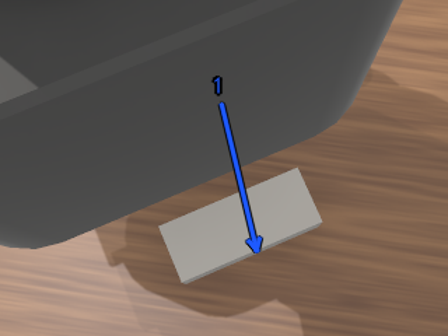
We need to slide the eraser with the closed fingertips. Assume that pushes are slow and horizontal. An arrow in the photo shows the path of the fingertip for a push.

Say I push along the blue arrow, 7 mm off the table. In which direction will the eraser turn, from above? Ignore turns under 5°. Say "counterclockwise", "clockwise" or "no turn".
clockwise
